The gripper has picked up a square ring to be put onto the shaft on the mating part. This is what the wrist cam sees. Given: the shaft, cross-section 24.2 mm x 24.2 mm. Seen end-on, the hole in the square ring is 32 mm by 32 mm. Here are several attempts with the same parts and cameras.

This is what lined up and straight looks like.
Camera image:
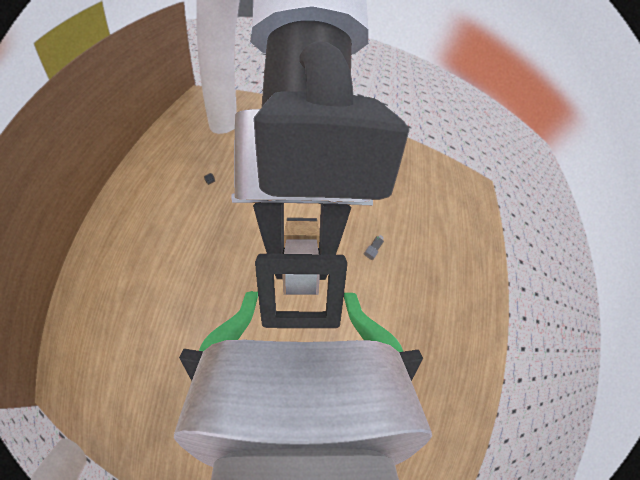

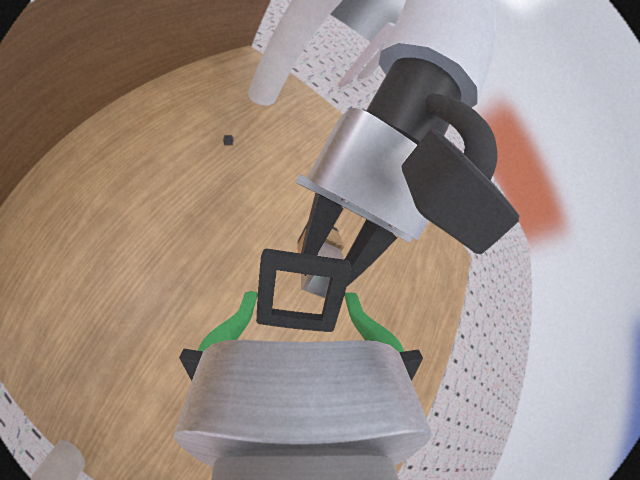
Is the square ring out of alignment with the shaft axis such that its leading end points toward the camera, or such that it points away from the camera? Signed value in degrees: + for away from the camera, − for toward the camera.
+1
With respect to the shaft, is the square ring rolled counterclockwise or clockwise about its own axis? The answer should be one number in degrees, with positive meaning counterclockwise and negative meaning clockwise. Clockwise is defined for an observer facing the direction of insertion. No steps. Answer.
+17
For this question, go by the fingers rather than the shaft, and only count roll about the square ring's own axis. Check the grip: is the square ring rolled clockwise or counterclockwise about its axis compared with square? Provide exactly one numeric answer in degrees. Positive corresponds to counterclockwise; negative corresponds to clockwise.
-8
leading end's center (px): [300, 291]
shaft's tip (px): [325, 284]
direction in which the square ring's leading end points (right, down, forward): [-0.08, -0.35, 0.93]
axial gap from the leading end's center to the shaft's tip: 11.1 mm

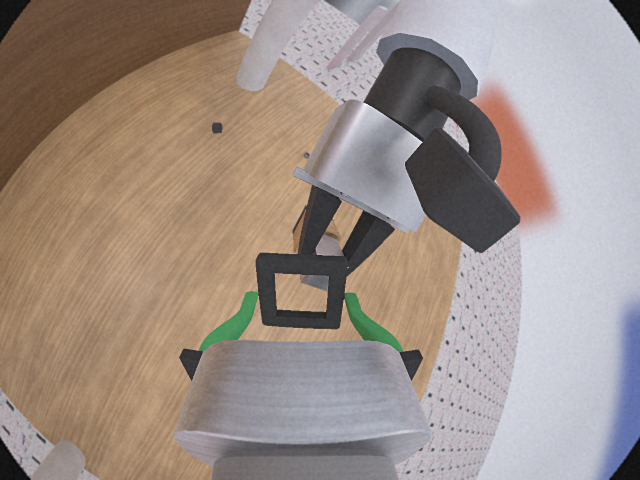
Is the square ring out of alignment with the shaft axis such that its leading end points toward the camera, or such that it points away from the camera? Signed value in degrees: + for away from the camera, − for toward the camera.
+4
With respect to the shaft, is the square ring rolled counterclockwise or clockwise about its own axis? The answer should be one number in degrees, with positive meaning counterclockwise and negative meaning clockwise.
+25
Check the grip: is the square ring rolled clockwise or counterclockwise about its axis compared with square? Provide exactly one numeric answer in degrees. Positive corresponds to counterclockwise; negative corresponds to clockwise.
0
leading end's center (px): [301, 291]
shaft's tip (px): [324, 276]
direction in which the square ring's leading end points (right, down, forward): [0.00, -0.39, 0.92]
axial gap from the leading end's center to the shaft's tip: 13.3 mm

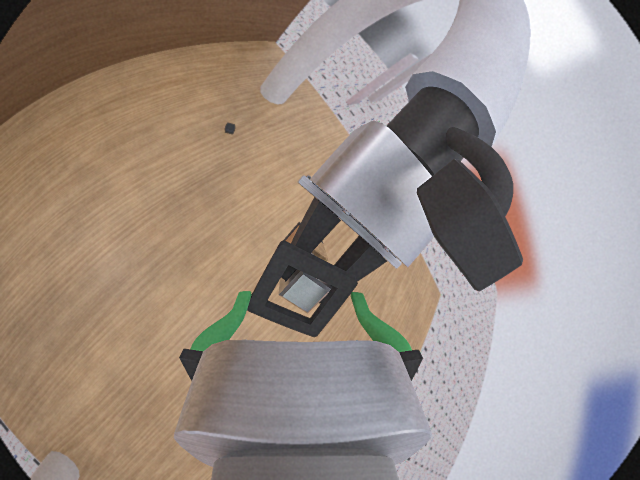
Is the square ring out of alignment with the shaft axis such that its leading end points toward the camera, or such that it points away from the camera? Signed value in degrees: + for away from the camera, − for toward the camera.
-2
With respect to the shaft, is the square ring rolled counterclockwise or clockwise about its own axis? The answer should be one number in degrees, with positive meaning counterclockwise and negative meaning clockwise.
+11
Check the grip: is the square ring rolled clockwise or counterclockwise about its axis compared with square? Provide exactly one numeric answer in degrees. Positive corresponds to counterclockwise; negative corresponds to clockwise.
-28
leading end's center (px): [300, 291]
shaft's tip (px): [305, 294]
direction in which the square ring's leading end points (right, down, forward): [-0.08, -0.37, 0.93]
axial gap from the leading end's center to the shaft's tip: 1.6 mm
